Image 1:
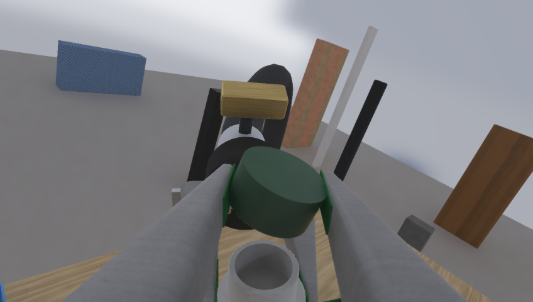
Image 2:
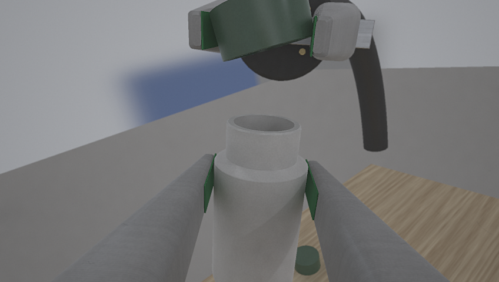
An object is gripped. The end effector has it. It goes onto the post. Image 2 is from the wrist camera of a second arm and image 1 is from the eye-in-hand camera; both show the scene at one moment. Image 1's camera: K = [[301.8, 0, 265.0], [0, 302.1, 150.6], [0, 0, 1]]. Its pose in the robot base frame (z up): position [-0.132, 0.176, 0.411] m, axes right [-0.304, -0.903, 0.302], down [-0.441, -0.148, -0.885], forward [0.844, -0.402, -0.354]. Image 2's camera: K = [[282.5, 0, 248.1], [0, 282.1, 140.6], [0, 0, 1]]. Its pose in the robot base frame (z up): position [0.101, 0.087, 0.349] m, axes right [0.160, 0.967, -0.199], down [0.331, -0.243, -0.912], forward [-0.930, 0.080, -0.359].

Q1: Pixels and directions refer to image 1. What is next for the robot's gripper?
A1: Swing the object's tail end 19° to the left, pivoting on its leading end. Shift the object 0.4 cm nearer to the camera. Then slide it straight on.
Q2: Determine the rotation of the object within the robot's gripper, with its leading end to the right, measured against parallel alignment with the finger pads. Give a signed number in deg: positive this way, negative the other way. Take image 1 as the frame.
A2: -19
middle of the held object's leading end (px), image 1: [268, 205]
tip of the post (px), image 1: [263, 264]
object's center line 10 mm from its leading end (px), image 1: [277, 188]
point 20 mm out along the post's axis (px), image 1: [266, 234]
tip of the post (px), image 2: [263, 122]
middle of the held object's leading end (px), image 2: [268, 49]
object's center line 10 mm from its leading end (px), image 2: [262, 25]
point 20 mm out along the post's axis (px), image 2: [267, 80]
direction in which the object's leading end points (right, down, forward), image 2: [0.26, 0.93, 0.26]
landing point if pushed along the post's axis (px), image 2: [262, 124]
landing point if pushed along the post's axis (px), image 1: [264, 258]
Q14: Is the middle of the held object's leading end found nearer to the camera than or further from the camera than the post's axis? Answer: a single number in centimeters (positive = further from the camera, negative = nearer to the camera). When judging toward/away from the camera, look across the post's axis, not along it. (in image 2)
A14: -0.4
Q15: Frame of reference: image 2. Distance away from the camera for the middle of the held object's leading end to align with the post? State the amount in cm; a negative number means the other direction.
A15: 0.4
